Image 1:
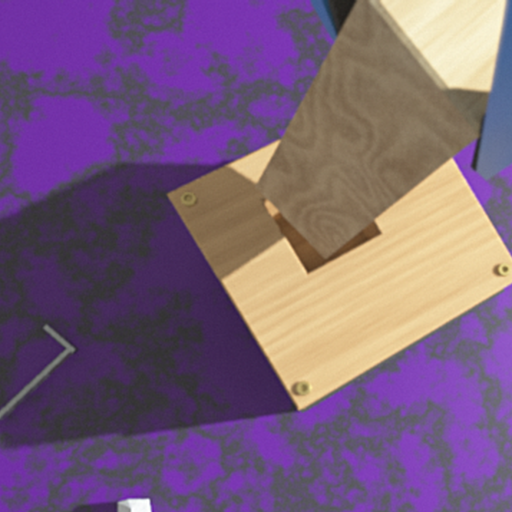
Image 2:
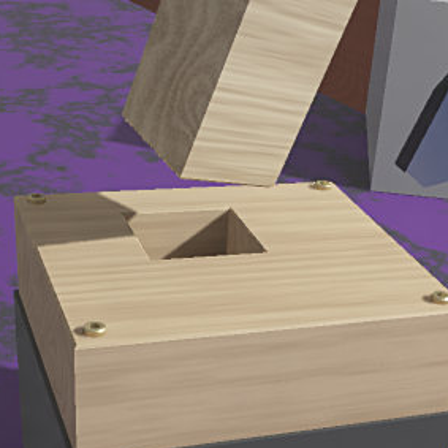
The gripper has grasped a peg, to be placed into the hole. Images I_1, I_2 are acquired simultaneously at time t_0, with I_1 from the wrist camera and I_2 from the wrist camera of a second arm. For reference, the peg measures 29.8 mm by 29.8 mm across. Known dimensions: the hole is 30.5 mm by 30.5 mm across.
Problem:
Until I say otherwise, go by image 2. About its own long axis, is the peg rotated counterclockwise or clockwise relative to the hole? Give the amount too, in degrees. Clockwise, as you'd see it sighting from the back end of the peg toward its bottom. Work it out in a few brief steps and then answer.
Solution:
Across its bottom, its midline runs from (152, 148) to (239, 159)
Matched to the hole, that would run from (146, 140) to (245, 166)
So it's rolled about 17° counterclockwise
Answer: Counterclockwise, 17 degrees

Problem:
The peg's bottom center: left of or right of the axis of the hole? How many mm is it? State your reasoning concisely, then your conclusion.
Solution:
Bottom at (197, 154), hole at (192, 231)
Gap along the axis ≈ 21.2 mm
Pushed straight in, it lands at (193, 231)
Its miss has a component of 1.1 px right
Scale that way ≈ 3.78 px/mm
Offset = 1.1 / 3.78 = 0.3 mm
Answer: Right, 0.3 mm

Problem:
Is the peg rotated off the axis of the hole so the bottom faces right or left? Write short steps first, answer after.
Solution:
Bottom at (197, 154)
30 mm back along its center line: (241, 42)
If it were straight, that would be at (202, 31)
The difference has a component of 39.3 px right
At about 4.2 px/mm, that's 39.3 / 4.2 = 9.4 mm
Its back end leans asin(9.4 / 30) = 18° that way, so its bottom points left
Answer: Left

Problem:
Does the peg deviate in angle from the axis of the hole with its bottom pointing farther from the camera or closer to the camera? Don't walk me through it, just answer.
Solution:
Farther
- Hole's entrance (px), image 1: (322, 216)
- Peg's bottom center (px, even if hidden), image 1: (321, 196)
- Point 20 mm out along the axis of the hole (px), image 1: (321, 197)
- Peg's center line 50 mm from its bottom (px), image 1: (382, 127)
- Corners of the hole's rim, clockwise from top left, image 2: (122, 213), (229, 207), (265, 251), (151, 259)
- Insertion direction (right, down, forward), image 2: [-0.09, 0.83, 0.55]
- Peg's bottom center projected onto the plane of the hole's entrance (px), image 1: (323, 216)

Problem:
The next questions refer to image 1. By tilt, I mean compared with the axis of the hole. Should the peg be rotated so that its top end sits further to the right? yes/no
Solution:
no

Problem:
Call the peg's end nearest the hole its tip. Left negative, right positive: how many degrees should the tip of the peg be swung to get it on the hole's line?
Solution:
18°
